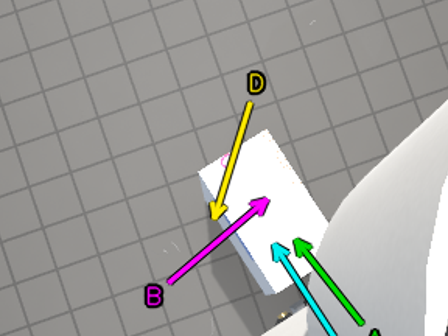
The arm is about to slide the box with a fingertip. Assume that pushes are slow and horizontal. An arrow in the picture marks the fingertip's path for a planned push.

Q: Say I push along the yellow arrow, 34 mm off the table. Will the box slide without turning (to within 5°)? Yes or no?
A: No
